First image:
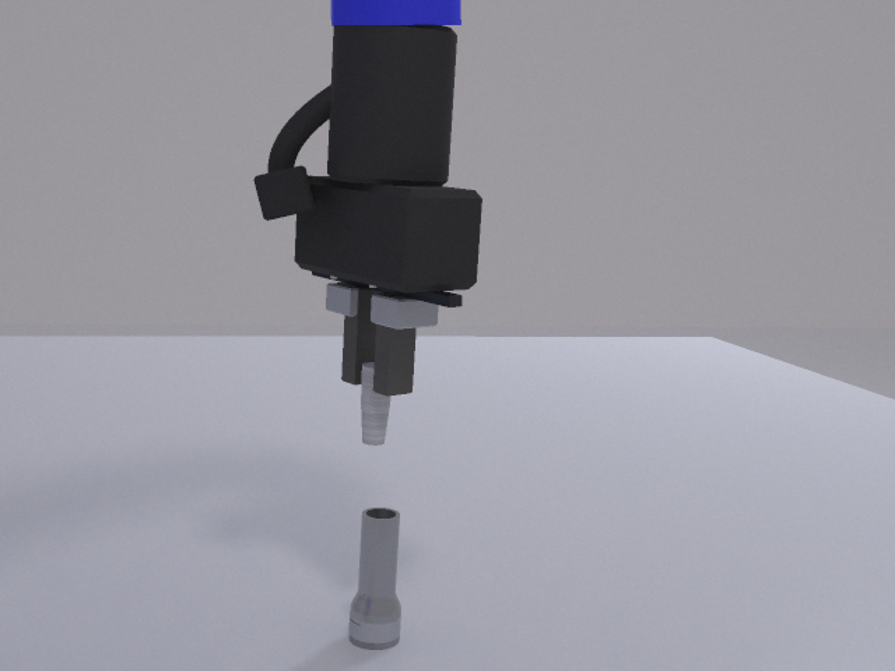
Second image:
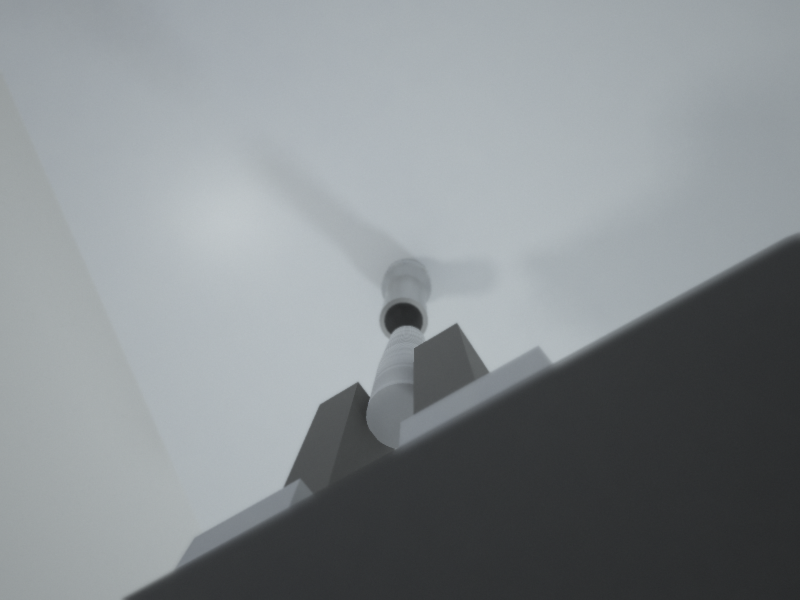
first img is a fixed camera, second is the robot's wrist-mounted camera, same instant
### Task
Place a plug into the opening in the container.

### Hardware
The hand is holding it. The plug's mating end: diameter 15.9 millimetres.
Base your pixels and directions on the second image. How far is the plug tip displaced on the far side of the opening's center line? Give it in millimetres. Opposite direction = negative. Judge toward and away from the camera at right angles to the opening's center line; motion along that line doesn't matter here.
-6.3
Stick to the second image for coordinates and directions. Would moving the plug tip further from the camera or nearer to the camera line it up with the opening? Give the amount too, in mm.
Further, 6.3 mm
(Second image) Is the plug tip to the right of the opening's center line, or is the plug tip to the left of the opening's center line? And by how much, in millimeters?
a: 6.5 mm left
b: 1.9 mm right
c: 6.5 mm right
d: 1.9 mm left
b
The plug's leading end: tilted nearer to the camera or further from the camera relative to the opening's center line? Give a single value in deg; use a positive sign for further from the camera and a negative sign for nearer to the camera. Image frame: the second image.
0
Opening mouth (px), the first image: [381, 513]
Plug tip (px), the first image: [373, 442]
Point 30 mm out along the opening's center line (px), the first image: [384, 461]
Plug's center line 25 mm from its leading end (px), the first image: [375, 397]
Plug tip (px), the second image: [407, 343]
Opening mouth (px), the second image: [403, 321]
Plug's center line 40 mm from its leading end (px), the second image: [404, 409]
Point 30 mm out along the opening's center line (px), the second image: [401, 348]
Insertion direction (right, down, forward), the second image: [0.04, -0.28, 0.96]
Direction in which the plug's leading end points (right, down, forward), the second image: [0.04, -0.28, 0.96]
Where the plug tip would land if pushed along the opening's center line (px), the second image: [409, 307]
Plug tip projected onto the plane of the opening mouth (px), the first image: [369, 512]
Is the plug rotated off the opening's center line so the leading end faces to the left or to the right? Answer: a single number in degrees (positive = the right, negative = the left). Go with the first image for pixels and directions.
0
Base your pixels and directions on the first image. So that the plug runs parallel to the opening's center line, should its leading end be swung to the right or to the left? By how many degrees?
0°
